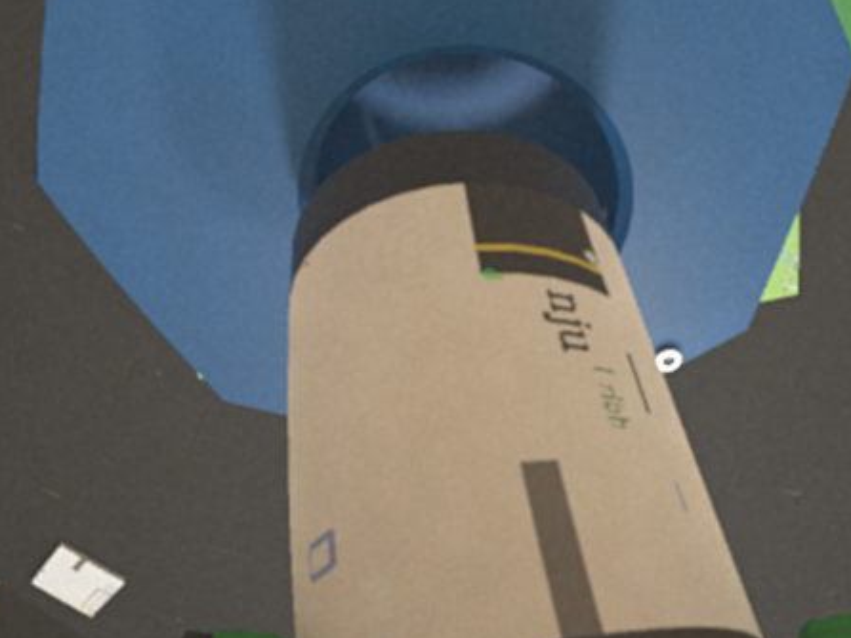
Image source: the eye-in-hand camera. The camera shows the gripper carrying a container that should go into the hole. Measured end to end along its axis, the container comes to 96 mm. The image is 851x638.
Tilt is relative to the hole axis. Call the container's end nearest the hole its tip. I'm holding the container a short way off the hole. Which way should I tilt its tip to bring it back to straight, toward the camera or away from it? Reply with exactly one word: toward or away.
away
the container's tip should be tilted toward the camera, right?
no
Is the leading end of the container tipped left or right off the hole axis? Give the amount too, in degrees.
left, 7°
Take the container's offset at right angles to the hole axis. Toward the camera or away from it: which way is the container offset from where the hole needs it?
Away
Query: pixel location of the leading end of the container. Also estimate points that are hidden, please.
[448, 247]
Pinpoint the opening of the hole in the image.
[465, 207]
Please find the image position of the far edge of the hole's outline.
[465, 333]
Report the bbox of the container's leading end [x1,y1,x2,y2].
[307, 133, 586, 338]
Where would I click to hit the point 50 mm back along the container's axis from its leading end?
[506, 565]
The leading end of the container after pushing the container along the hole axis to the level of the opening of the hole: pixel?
[449, 217]
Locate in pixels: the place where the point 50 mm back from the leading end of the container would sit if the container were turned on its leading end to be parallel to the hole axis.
[447, 509]
